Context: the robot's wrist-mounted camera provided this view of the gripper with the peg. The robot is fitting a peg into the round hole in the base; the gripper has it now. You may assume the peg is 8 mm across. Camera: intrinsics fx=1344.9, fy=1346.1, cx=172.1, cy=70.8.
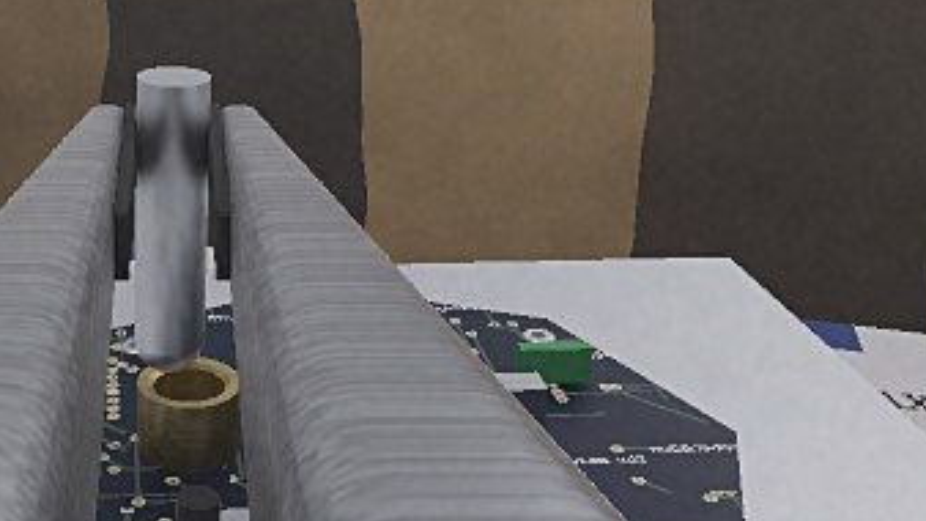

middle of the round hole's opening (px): (189,381)
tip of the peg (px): (169,368)
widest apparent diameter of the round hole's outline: 71 px
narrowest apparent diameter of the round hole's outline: 35 px
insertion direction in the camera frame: [0.00, 0.96, 0.27]
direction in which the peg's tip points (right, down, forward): [-0.02, 0.96, 0.26]
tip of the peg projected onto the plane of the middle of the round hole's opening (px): (169,386)
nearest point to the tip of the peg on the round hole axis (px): (189,362)
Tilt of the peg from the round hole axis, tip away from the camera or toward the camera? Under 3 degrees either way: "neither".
neither
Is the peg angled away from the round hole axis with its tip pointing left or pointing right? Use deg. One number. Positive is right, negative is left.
-0.9
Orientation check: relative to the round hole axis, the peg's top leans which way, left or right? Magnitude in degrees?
right, 0.9 degrees
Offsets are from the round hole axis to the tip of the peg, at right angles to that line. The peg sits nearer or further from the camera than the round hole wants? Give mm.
Nearer, 1.2 mm.
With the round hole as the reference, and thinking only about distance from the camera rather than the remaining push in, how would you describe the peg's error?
Closer to the camera than the target
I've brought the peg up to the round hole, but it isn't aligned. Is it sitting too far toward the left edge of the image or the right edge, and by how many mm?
The left edge, 2.3 mm
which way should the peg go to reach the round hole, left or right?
right
